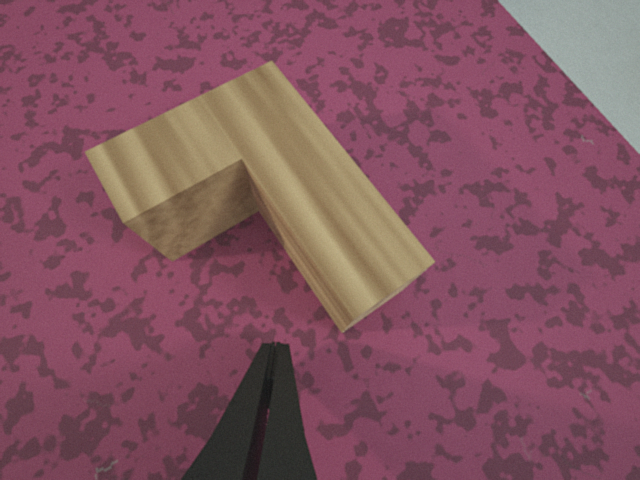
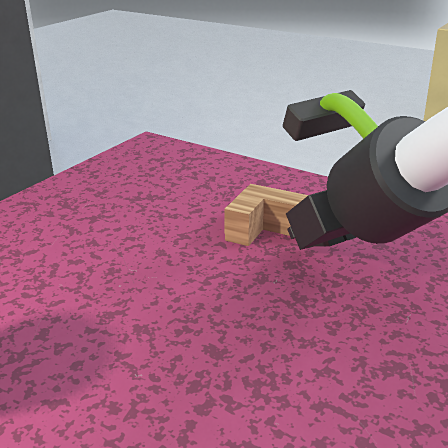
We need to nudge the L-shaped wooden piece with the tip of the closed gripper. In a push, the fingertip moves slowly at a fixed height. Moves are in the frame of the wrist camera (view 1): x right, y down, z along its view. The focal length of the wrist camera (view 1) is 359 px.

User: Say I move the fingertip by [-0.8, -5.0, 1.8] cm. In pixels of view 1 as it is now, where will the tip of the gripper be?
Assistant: [258, 194]

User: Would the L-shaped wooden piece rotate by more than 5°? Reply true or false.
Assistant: false
